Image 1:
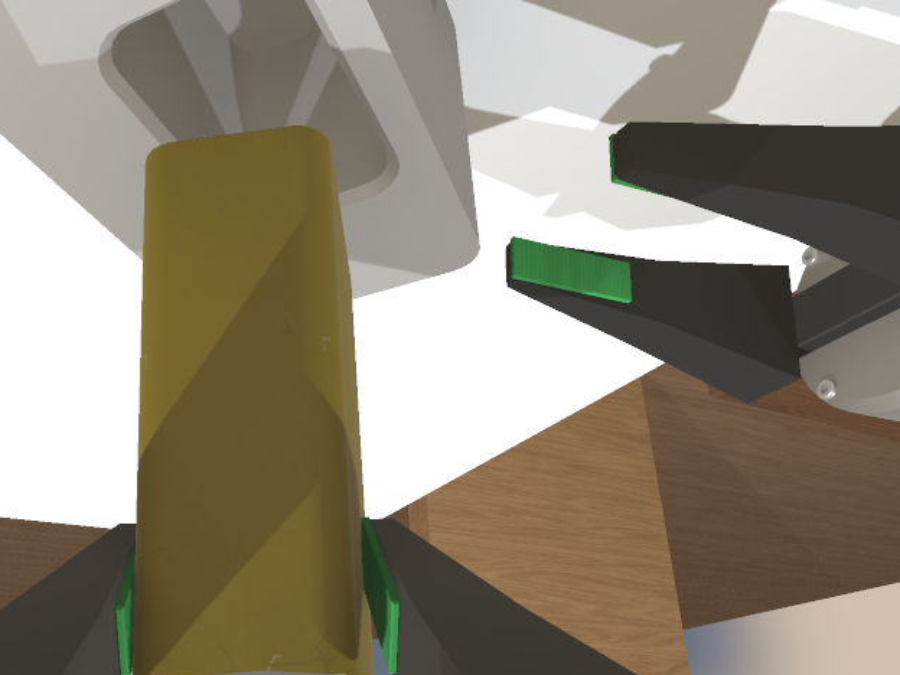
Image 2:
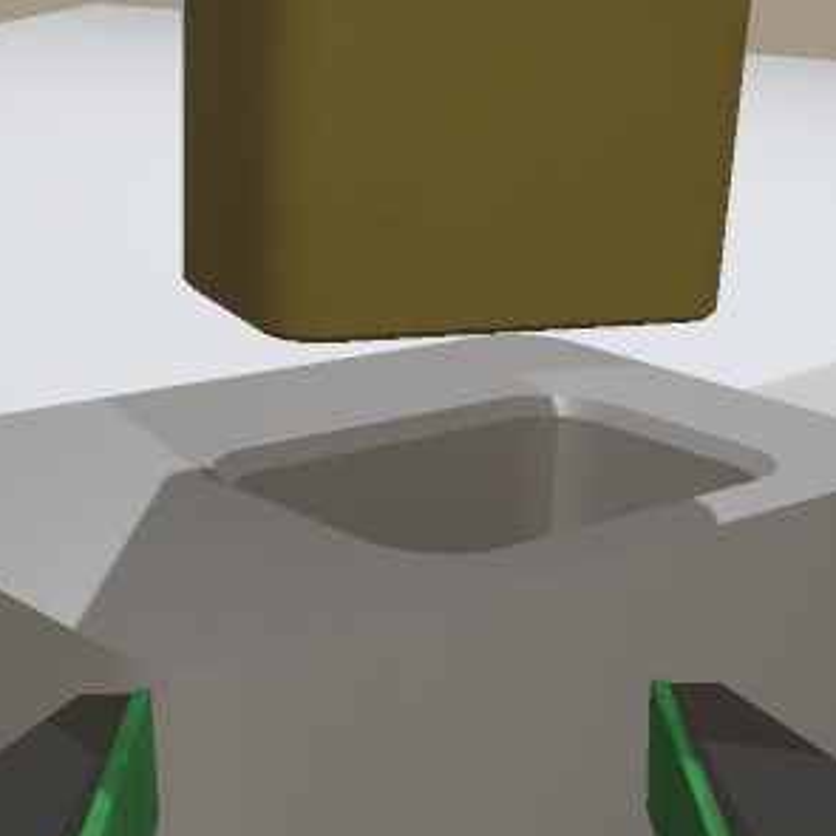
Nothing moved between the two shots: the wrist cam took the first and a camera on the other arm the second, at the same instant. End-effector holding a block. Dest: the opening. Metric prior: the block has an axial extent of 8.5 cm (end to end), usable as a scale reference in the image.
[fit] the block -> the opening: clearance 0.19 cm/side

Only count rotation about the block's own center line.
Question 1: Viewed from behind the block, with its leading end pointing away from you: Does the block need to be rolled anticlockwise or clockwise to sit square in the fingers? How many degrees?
10° clockwise
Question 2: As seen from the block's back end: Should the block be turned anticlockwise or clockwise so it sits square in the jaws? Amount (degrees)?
10° clockwise
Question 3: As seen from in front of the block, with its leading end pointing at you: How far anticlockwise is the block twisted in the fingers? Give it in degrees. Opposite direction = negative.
-10
